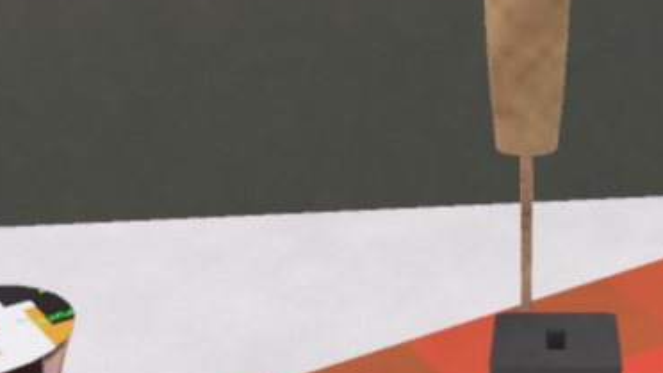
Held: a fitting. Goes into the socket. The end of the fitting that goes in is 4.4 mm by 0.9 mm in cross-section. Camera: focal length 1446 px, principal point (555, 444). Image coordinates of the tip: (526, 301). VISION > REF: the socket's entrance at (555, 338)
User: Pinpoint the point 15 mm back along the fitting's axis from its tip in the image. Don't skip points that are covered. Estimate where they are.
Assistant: (526, 124)

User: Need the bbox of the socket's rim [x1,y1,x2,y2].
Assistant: [546, 328, 565, 349]

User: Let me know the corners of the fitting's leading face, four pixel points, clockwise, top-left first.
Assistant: (521, 291), (532, 291), (531, 311), (520, 311)

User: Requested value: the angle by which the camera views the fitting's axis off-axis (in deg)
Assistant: 67

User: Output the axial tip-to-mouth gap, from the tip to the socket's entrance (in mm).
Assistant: 1.7

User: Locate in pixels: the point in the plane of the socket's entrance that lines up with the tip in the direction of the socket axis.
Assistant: (526, 320)

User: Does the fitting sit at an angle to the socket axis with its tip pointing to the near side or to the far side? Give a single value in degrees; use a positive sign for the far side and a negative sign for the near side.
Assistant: 6

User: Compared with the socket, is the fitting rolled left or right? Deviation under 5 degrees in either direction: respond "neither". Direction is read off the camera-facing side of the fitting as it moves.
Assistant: neither

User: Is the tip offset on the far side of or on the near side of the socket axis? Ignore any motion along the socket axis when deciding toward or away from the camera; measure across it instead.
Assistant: Far side

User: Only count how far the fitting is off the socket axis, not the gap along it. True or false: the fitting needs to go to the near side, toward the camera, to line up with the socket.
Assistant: True
